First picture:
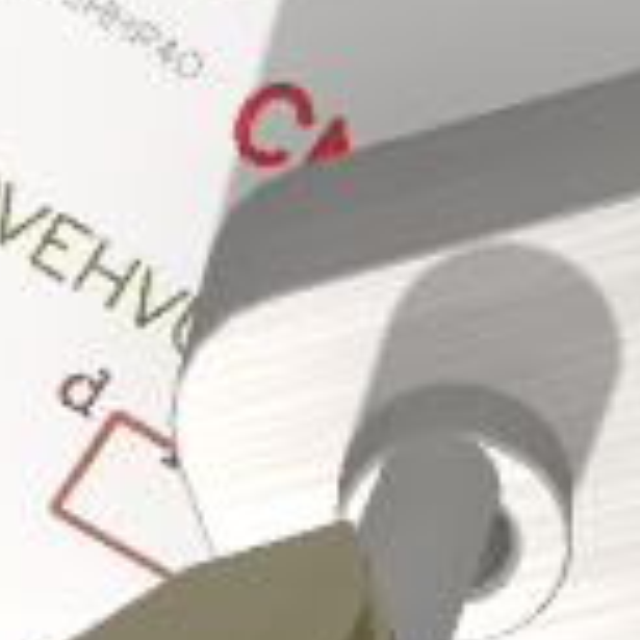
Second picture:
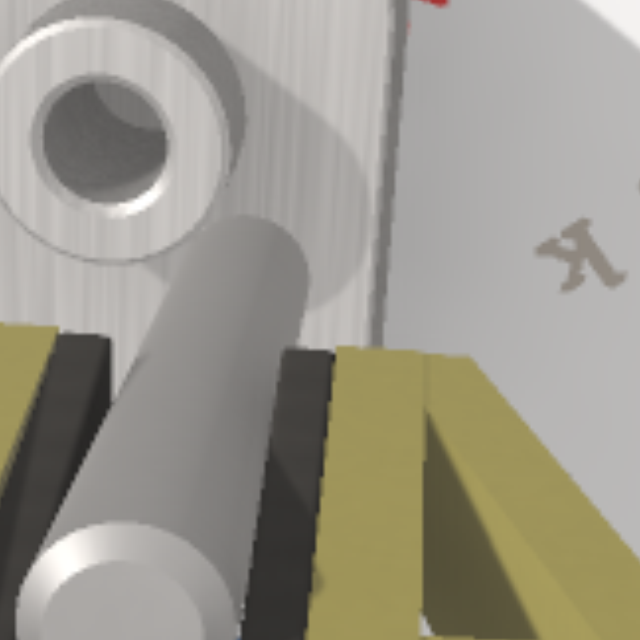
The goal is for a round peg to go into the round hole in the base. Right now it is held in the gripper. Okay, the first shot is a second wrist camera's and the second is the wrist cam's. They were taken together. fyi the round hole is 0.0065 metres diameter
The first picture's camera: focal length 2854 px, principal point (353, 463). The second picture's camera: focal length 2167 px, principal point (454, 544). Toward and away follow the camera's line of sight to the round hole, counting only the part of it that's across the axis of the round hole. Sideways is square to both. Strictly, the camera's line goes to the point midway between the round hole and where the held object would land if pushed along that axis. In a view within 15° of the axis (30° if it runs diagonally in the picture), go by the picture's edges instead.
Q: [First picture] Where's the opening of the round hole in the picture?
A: (453, 544)
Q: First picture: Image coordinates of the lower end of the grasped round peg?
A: (443, 478)
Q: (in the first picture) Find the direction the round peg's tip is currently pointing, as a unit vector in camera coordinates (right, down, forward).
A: [0.20, -0.43, 0.88]
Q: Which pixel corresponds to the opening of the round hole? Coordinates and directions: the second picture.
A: (103, 146)
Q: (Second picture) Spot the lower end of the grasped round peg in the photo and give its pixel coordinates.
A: (247, 275)
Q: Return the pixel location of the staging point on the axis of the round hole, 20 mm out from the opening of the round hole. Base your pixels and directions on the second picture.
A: (20, 280)
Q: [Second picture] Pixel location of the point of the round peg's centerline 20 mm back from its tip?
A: (210, 382)
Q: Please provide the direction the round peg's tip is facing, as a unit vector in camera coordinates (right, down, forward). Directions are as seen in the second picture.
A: [-0.02, -0.32, 0.95]
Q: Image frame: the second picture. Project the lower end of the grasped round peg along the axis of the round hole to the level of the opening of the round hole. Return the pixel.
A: (271, 207)
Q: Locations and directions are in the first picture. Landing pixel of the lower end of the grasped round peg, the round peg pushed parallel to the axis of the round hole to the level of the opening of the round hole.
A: (447, 391)
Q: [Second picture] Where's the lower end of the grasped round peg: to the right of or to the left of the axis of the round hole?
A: right
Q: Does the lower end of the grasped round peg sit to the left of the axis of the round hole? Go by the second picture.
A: no
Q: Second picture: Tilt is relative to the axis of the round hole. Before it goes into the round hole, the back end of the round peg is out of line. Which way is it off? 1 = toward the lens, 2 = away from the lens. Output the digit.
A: 1
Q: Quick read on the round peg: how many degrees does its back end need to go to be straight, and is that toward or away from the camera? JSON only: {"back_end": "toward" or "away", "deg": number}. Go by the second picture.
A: {"back_end": "away", "deg": 8}
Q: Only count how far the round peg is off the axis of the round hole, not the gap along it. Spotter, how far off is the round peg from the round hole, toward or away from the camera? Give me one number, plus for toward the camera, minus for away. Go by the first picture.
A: +9 mm
